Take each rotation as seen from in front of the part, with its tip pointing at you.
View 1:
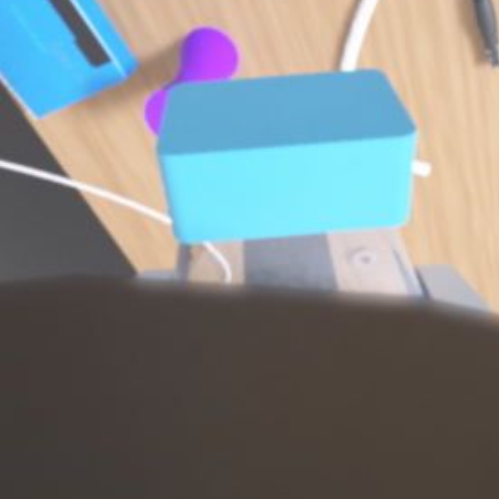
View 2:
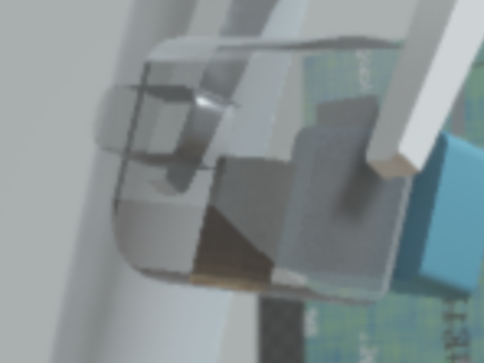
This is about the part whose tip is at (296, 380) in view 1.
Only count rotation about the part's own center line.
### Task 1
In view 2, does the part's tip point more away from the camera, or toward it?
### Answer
toward

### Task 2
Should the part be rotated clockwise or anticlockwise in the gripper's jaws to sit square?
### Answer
anticlockwise
